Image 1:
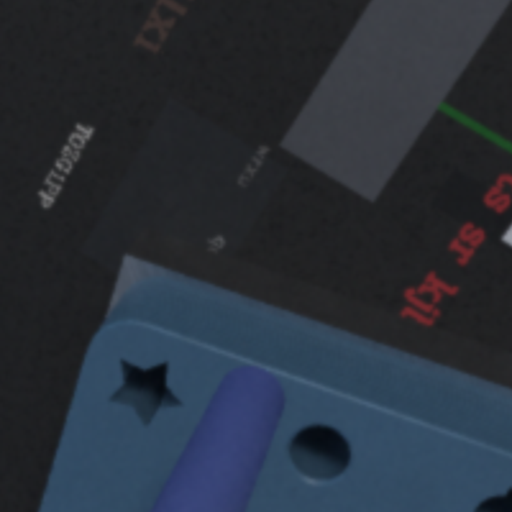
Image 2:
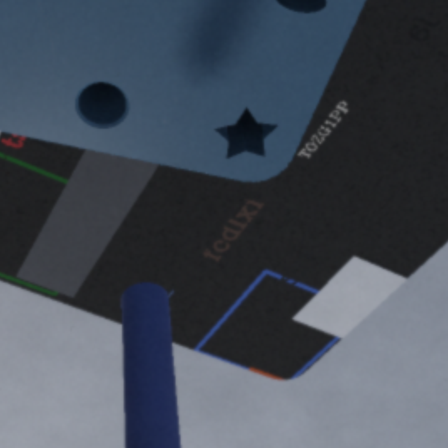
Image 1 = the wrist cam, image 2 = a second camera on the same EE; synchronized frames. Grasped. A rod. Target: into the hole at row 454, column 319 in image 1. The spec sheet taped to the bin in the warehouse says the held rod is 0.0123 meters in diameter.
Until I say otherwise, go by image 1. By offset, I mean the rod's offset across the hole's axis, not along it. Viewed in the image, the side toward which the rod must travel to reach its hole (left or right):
Right

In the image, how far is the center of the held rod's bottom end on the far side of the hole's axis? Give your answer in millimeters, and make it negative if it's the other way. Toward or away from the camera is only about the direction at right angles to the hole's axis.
-30.2

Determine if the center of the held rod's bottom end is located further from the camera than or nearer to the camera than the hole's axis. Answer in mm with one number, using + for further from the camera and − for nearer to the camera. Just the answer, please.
-30.2

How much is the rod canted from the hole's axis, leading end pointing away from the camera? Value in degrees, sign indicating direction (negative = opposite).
1

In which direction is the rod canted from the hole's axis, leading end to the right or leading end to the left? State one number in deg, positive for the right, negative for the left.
4

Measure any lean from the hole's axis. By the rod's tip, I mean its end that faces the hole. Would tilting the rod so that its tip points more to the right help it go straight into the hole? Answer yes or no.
no

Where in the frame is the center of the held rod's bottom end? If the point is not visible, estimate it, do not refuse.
(252, 395)

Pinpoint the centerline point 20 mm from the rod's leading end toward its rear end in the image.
(231, 440)

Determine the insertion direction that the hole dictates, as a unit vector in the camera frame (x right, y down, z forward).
[0.23, -0.25, 0.94]

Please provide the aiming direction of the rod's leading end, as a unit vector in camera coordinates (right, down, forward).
[0.29, -0.21, 0.93]

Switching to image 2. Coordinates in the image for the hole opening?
(102, 105)

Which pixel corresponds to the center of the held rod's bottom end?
(144, 295)

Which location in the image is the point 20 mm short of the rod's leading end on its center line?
(148, 356)

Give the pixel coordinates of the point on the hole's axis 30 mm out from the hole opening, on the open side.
(94, 170)

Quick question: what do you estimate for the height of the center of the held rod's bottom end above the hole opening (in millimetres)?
42.2

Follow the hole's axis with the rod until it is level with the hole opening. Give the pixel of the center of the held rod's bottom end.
(147, 195)

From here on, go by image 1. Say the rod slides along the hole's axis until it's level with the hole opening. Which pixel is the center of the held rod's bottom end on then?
(273, 316)
